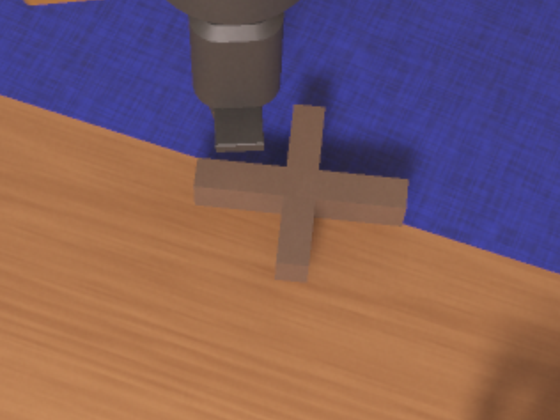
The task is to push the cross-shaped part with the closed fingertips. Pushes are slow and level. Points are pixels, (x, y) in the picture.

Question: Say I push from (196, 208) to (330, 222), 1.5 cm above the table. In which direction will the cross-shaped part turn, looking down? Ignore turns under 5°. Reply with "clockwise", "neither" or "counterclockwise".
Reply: counterclockwise

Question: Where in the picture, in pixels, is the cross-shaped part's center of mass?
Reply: (300, 192)

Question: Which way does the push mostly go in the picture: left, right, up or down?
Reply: right
